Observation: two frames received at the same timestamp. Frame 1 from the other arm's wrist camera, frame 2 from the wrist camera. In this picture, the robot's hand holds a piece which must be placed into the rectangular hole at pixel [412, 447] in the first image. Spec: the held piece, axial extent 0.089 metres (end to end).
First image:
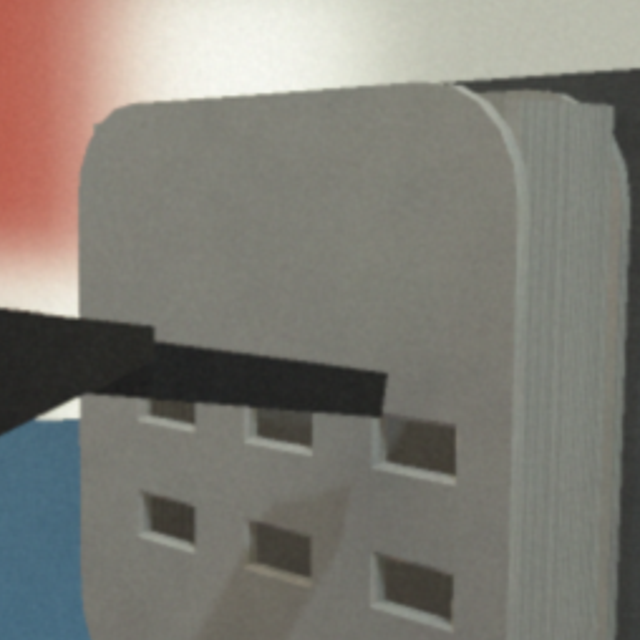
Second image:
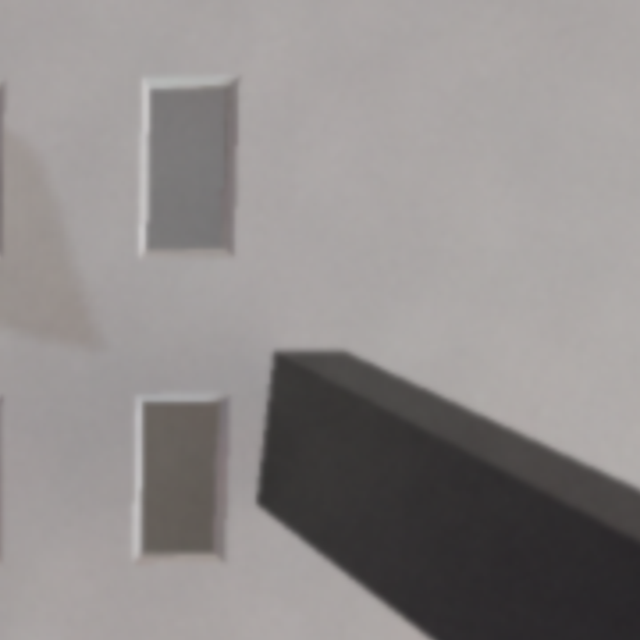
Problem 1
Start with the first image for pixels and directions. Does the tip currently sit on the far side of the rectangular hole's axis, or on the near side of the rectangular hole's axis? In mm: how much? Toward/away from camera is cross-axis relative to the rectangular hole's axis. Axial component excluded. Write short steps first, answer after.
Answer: Tip at (347, 389), rectangular hole at (412, 447)
Gap along the axis ≈ 9.4 mm
Pushed straight in, it lands at (385, 384)
Its miss has a component of 16.9 px to the far side
Scale that way ≈ 4.38 px/mm
Offset = 16.9 / 4.38 = 3.9 mm
Answer: 3.9 mm to the far side

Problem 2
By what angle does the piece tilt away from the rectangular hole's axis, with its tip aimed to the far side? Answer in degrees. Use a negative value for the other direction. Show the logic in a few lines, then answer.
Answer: If it were straight, the piece would be seen about 45° from end-on
It's seen about 33° from end-on
Its rear end leans 45 - 33 = 12° to the near side, so its tip points to the far side
Answer: 12

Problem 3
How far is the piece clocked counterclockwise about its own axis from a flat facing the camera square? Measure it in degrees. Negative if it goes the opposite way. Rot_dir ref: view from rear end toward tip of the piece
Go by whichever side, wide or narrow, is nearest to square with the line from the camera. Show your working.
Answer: Across its tip, its midline runs from (344, 405) to (349, 373)
Square to the camera, that would run from (345, 405) to (348, 373)
So it's rolled about 2° clockwise
Answer: -2

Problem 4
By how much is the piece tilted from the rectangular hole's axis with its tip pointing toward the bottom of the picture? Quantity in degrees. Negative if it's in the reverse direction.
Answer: 7

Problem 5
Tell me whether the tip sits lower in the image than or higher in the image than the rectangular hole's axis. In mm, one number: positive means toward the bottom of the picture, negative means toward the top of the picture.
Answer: -11.2

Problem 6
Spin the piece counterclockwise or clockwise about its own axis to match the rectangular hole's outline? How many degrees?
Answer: 2 deg counterclockwise
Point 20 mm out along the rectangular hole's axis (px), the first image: (328, 462)
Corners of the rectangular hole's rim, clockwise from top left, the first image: (375, 416), (452, 429), (451, 479), (375, 464)
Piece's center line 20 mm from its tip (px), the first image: (277, 381)
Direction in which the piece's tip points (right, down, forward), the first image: [0.60, 0.08, 0.79]
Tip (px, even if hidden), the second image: (294, 425)
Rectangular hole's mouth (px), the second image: (181, 479)
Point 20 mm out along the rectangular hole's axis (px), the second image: (214, 497)
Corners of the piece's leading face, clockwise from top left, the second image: (278, 359), (327, 358), (310, 490), (263, 490)
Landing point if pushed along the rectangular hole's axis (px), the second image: (275, 420)

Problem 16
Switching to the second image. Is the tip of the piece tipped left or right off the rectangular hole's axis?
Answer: Left
